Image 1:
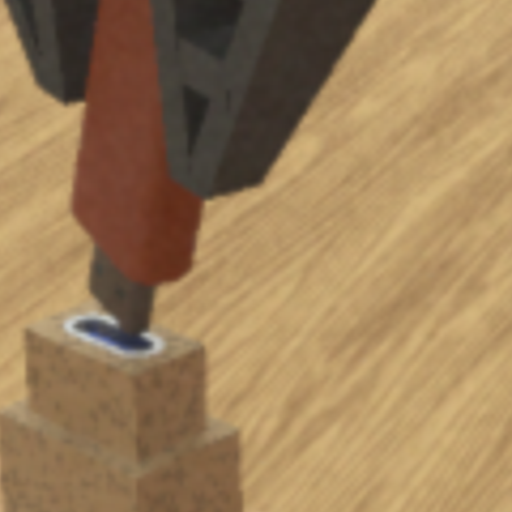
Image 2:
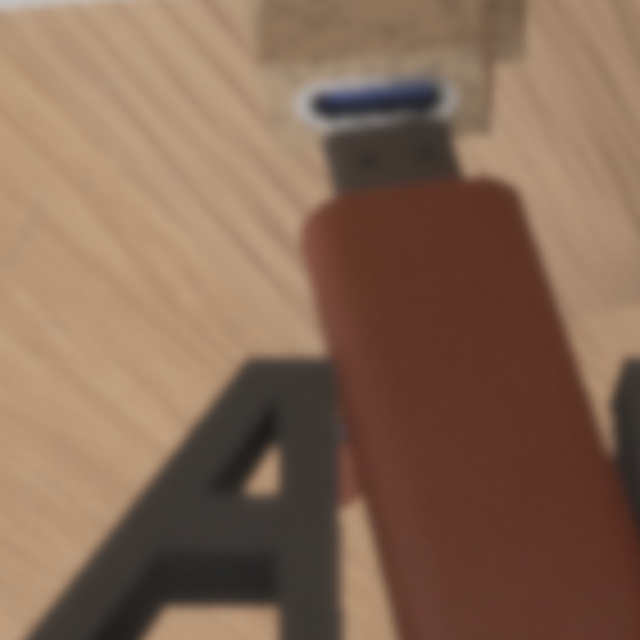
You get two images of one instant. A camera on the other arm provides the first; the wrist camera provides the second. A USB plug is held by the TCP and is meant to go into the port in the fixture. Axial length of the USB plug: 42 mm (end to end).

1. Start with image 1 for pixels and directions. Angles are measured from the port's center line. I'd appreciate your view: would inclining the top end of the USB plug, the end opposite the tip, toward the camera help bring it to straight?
No

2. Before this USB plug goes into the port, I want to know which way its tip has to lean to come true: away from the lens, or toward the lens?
Toward the lens

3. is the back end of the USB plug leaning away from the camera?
no

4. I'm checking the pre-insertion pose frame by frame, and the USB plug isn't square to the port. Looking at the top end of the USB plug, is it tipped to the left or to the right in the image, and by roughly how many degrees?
To the right, about 10°

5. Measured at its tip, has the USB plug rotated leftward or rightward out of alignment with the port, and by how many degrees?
Leftward, 10°

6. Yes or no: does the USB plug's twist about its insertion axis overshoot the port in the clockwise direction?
Yes
